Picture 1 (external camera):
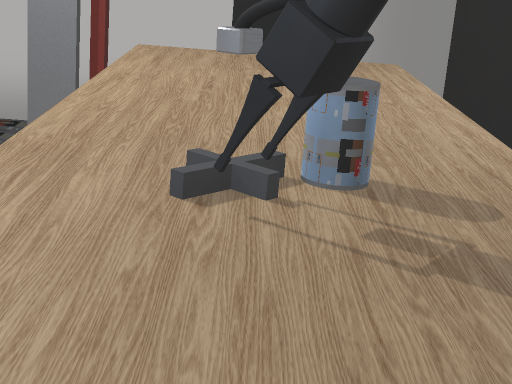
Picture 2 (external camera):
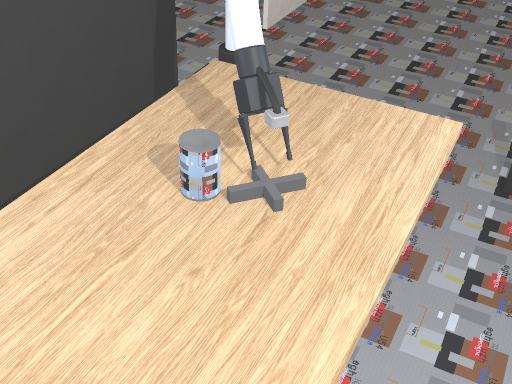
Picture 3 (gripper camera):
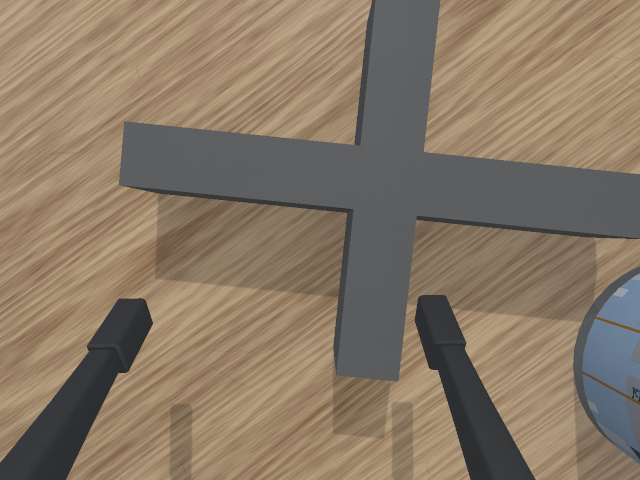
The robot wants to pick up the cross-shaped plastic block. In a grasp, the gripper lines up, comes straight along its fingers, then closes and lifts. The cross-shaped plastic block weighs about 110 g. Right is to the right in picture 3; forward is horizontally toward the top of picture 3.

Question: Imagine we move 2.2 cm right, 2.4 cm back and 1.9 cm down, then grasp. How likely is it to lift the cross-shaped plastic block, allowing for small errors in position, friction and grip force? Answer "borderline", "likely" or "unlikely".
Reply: borderline

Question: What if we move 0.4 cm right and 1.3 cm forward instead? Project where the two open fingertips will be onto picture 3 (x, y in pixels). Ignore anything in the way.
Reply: (164, 260) and (431, 257)

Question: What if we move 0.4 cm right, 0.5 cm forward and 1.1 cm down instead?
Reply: (183, 285) and (421, 282)
